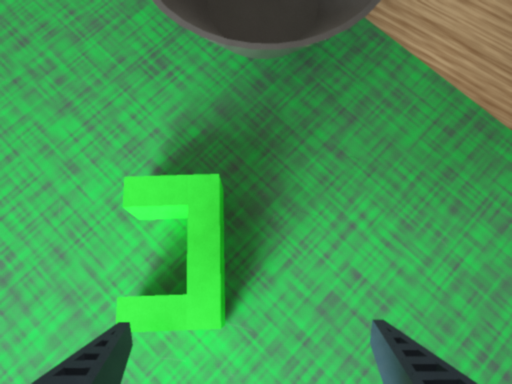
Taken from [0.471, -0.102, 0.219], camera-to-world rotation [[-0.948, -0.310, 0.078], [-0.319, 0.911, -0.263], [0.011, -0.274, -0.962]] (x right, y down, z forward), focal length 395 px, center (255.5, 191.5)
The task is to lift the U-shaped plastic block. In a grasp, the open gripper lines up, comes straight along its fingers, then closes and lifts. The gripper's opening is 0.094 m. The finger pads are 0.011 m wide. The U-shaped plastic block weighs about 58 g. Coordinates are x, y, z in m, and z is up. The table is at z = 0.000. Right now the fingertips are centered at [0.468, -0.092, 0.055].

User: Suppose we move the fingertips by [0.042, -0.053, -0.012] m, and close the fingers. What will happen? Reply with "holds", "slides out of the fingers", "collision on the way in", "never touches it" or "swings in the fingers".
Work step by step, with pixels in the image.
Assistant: Open fingertips: [101, 186] and [303, 185]
Their height above the table: 0.043 m
Way in: clear.
Between the pads: nothing. They close 0.011 m short of it.
Answer: never touches it

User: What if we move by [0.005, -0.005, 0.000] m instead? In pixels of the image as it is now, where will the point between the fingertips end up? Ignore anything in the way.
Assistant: [243, 316]

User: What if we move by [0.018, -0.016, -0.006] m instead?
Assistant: [224, 278]

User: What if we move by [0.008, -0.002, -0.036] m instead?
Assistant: [236, 318]

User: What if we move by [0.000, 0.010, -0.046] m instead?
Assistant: [244, 347]

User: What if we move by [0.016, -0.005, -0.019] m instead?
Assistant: [221, 306]
